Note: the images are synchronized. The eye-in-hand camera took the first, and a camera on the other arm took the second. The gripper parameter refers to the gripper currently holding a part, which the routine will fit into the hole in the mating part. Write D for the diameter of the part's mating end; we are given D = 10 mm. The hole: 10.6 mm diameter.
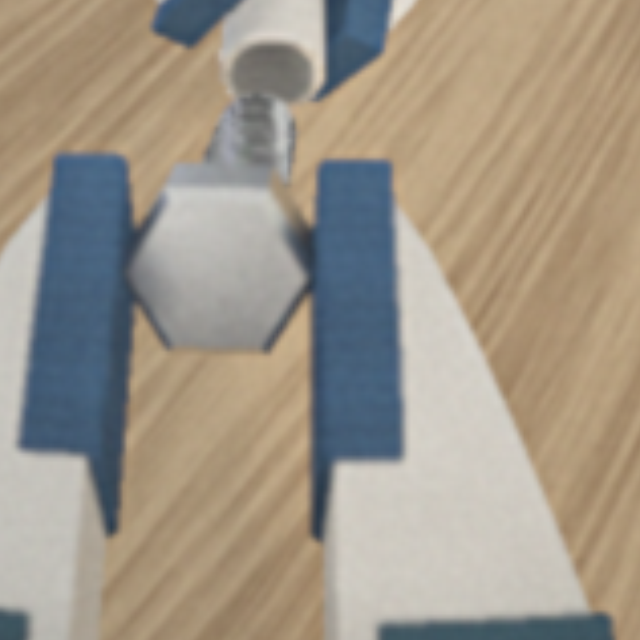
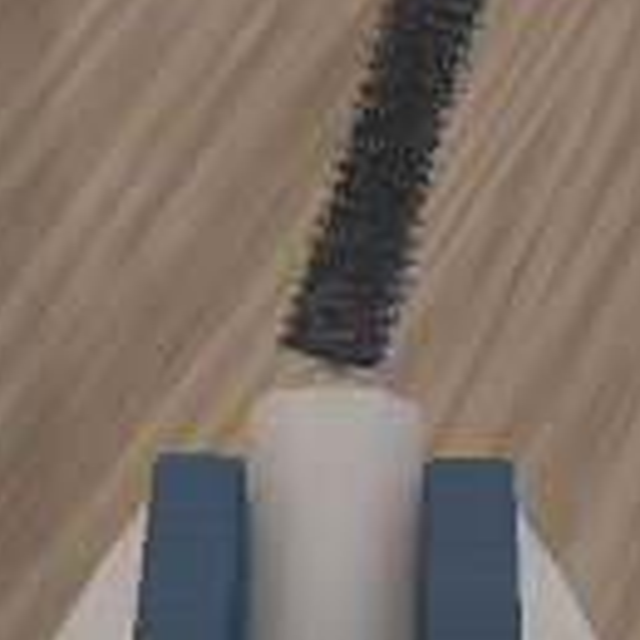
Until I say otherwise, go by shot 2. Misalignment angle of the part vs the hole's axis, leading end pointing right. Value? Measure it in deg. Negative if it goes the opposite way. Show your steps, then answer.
Leading end at (329, 362)
20 mm back along its center line: (397, 125)
If it were straight, that would be at (335, 137)
The difference has a component of 60.6 px right
At about 12.07 px/mm, that's 60.6 / 12.07 = 5.0 mm
Its rear end leans asin(5.0 / 20) = 14° that way, so its leading end points left
Final answer: -14
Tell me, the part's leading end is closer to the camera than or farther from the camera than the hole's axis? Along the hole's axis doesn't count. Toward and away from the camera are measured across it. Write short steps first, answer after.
Shot 2: leading end at (329, 362), hole at (336, 407)
Shot 1: leading end at (257, 130), hole at (271, 74)
Let g be the gap along the axis, d the offset away from shot 2's camera, and s the offset to the right in shot 2
s ≈ -0.7 mm
In shot 2 it looks 3.6 mm out along the axis: 0.97 g - 0.25 d = 3.6
In shot 1 it looks 6.9 mm out along the axis: 0.65 g + 0.69 d - 0.33 s = 6.9
Solving: g = 5.0 mm, d = 5.0 mm
Final answer: farther
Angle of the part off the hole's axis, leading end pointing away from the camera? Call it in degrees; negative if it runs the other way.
25
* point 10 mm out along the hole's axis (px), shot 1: (270, 129)
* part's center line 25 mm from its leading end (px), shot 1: (241, 186)
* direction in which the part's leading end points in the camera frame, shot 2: [-0.28, 0.96, 0.01]
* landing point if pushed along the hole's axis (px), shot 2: (328, 423)
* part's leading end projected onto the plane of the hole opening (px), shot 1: (258, 103)
